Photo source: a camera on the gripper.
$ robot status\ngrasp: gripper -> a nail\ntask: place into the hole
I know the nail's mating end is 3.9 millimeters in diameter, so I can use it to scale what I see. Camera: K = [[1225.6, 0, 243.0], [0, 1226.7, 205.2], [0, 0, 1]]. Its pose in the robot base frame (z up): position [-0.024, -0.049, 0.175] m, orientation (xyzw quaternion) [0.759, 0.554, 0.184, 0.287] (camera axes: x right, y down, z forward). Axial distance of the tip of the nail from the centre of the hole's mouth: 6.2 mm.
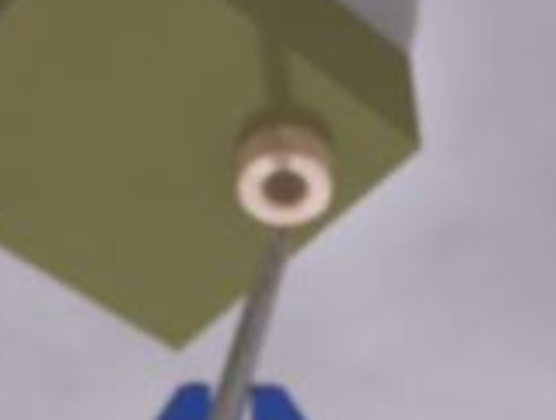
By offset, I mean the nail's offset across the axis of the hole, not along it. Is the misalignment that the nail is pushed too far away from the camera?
Yes
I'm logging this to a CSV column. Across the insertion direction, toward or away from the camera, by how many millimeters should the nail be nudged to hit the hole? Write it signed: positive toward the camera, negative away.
2.2
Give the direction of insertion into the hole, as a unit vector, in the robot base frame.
[0.00, 0.00, -1.00]
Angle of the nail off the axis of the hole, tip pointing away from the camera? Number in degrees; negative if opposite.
14
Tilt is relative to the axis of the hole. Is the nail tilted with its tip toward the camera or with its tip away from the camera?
It's tilted 14° with its tip away from the camera.
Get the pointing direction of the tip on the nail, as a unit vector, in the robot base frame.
[0.26, 0.05, -0.96]
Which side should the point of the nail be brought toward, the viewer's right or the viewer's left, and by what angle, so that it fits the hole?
The viewer's left, 7°
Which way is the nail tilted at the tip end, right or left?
Right
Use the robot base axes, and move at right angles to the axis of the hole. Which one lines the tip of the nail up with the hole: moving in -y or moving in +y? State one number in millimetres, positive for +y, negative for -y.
0.7
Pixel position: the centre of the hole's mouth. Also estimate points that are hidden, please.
[284, 190]
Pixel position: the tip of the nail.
[283, 228]
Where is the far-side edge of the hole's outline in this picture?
[284, 207]
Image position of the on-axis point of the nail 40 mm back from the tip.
[236, 380]
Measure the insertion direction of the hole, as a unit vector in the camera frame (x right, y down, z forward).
[0.04, -0.64, 0.77]
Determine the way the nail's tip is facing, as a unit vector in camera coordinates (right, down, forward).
[0.17, -0.43, 0.89]
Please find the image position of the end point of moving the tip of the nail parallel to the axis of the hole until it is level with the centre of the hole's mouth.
[283, 201]
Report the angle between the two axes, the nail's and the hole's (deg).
16°
